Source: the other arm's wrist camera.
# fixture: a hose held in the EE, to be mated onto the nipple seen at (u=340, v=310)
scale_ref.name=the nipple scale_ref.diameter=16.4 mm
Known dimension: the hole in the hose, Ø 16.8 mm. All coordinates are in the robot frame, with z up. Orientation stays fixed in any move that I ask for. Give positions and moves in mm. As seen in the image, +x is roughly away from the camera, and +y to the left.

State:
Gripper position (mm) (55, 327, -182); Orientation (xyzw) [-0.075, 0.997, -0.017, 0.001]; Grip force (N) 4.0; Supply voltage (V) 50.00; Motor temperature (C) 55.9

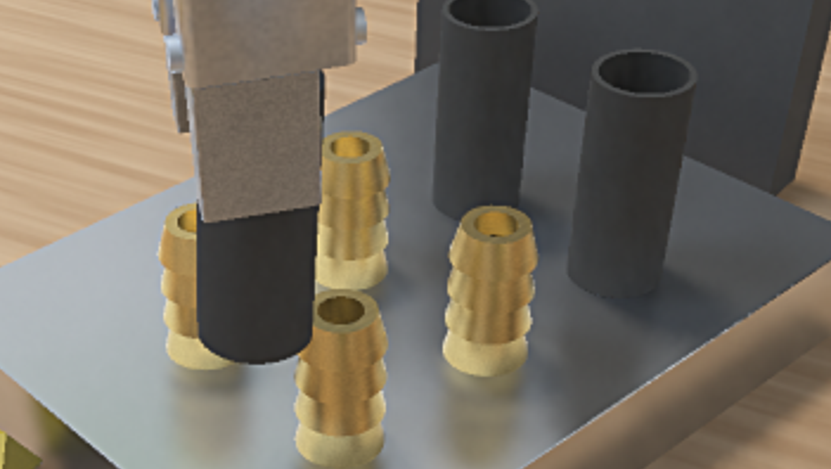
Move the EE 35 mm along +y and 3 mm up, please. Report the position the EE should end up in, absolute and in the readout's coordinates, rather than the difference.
(55, 362, -179)
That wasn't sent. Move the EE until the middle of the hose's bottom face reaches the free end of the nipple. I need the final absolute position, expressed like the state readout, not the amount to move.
(61, 312, -183)
